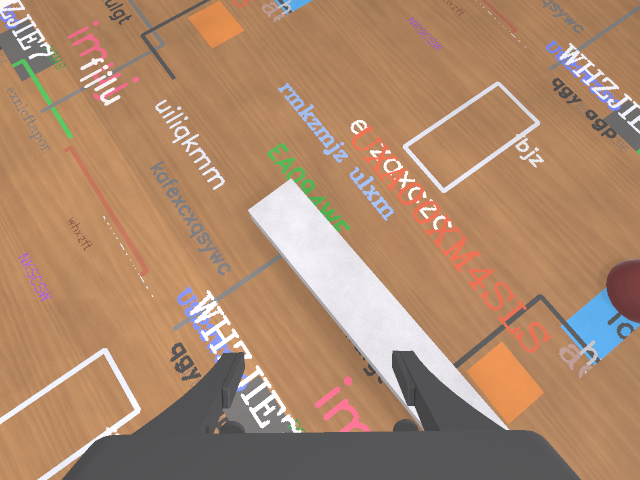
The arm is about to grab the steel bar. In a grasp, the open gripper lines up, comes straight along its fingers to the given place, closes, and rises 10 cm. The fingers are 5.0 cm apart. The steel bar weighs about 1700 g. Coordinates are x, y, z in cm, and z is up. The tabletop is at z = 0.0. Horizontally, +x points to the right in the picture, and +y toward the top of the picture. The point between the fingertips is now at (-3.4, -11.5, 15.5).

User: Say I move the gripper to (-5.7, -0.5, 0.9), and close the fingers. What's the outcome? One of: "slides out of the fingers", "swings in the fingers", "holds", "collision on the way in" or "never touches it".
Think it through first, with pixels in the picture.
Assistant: Open fingertips: (255, 208) and (320, 208)
Their height above the table: 0.9 cm
Way in: a finger hits the steel bar at (250, 214).
Answer: collision on the way in
